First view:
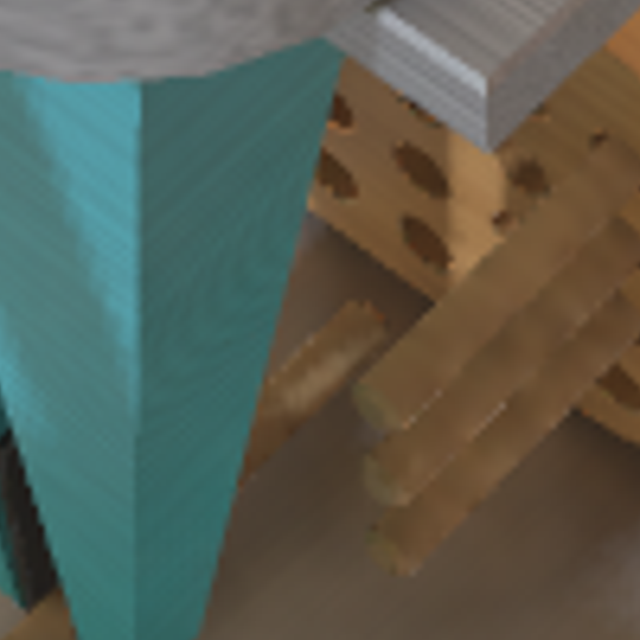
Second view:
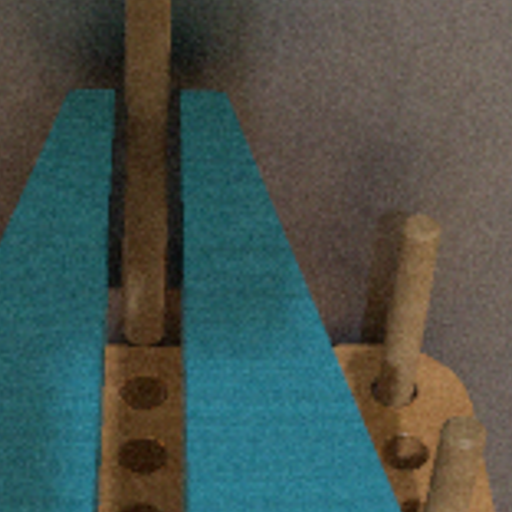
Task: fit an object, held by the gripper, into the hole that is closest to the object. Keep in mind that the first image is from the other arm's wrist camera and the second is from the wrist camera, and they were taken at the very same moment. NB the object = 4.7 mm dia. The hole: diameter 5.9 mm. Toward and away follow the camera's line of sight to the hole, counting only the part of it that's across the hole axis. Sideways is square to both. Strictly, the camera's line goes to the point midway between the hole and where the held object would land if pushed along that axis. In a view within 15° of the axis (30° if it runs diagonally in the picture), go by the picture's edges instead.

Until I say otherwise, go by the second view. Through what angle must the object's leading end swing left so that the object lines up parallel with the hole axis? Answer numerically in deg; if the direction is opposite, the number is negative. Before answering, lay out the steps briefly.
Leading end at (143, 336)
30 mm back along its center line: (146, 150)
If it were straight, that would be at (146, 150)
The difference has a component of 0.0 px left
At about 8.79 px/mm, that's 0.0 / 8.79 = 0.0 mm
Its rear end leans asin(0.0 / 30) = 0° that way
Answer: 0

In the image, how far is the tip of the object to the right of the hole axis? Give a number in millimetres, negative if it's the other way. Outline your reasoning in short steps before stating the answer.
Leading end at (143, 336), hole at (143, 391)
Gap along the axis ≈ 6.8 mm
Pushed straight in, it lands at (143, 373)
Its miss has a component of 0.6 px left
Scale that way ≈ 7.86 px/mm
Offset = 0.6 / 7.86 = 0.1 mm
Answer: -0.1

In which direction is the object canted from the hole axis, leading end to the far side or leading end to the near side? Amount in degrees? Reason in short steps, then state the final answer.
If it were straight, the object would be seen about 45° from end-on
It's seen about 45° from end-on
Its rear end leans 45 - 45 = 0°
Answer: 0 degrees

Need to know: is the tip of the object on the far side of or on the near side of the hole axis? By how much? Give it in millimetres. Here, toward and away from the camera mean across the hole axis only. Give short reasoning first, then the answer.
The second view: leading end at (143, 336), hole at (143, 391)
The first view: leading end at (372, 317), hole at (424, 243)
Let g be the gap along the axis, d the offset away from the second view's camera, and s the offset to the right in the second view
s ≈ -0.1 mm
In the second view it looks 7.0 mm out along the axis: 0.68 g + 0.73 d = 7.0
In the first view it looks 7.4 mm out along the axis: 0.92 g + 0.36 d + 0.16 s = 7.4
Solving: g = 6.8 mm, d = 3.3 mm
Answer: 3.3 mm to the far side
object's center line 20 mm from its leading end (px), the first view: (207, 478)
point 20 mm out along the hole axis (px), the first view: (262, 401)
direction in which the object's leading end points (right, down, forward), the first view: [0.63, -0.56, 0.54]
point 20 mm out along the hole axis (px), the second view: (145, 277)
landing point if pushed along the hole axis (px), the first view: (426, 264)

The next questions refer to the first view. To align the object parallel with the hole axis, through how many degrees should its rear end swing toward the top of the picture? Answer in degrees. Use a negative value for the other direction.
0
